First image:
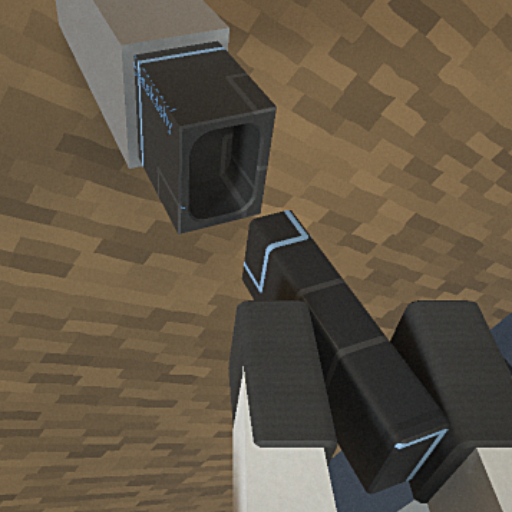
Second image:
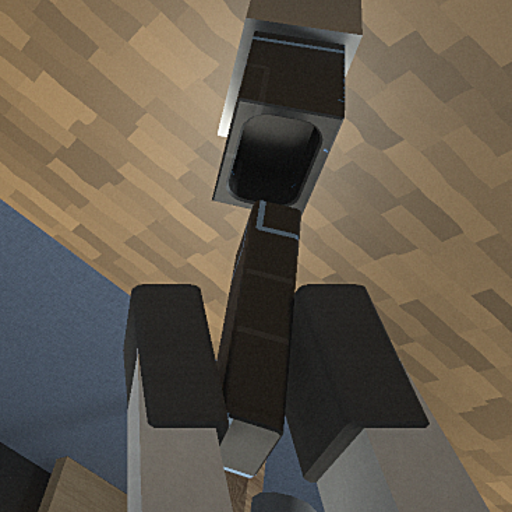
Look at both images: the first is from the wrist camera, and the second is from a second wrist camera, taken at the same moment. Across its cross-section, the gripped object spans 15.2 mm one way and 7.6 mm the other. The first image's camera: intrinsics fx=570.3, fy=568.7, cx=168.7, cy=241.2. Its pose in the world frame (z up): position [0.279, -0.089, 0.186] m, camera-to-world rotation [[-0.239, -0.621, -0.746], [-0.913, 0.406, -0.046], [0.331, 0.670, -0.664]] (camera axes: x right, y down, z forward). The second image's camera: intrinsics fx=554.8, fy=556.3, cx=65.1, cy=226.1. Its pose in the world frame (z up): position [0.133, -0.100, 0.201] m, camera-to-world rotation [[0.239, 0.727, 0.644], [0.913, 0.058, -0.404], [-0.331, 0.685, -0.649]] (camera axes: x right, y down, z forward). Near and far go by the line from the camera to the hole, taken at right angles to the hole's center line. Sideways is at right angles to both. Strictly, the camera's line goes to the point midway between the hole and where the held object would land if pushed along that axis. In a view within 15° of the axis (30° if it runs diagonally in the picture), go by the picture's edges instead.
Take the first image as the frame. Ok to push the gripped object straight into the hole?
Yes. It's lined up and straight, so guide it straight in.
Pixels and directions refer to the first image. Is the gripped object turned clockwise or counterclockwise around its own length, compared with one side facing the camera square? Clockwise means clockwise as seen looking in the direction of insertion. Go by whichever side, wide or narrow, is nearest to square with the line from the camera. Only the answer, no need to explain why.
clockwise
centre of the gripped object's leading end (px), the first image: [265, 245]
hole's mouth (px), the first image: [225, 176]
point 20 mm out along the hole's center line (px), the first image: [272, 247]
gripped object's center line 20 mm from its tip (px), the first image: [327, 339]
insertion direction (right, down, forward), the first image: [-0.33, -0.67, 0.66]
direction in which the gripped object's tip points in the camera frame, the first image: [-0.33, -0.67, 0.66]
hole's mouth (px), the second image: [271, 164]
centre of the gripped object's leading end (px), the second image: [267, 234]
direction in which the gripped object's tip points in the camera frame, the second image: [0.33, -0.68, 0.65]
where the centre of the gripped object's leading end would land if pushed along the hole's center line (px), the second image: [276, 165]
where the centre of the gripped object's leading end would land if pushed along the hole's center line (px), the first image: [220, 177]
